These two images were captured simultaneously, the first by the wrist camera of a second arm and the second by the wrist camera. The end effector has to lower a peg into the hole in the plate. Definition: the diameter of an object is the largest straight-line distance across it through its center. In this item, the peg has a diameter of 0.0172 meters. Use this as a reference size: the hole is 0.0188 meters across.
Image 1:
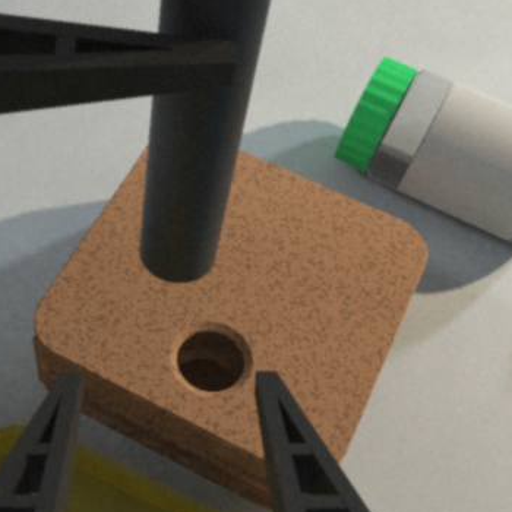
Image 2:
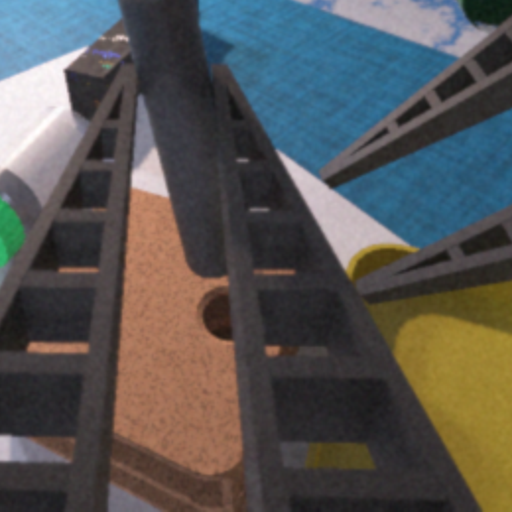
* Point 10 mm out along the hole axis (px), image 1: (216, 342)
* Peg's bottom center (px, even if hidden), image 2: (215, 258)
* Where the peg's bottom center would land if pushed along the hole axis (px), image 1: (162, 343)
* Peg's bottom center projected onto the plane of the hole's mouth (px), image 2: (222, 351)

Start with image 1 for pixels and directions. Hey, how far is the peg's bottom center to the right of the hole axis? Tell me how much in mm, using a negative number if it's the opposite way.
-14.0

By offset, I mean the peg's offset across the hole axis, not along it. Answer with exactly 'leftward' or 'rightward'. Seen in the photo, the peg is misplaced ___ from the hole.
leftward
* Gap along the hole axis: 43.7 mm
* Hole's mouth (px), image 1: (211, 358)
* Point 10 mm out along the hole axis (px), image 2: (228, 294)
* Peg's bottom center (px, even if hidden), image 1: (176, 258)

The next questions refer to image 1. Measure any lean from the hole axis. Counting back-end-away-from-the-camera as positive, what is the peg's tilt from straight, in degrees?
6.1 degrees

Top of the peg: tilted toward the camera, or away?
Away
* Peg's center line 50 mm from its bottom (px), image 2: (184, 123)

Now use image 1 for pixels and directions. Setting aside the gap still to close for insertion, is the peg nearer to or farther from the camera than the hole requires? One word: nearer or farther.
farther

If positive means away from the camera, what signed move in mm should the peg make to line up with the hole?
-0.9 mm
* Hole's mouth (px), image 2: (229, 313)

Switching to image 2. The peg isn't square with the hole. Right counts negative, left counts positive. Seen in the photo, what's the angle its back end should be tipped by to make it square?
-6.2°
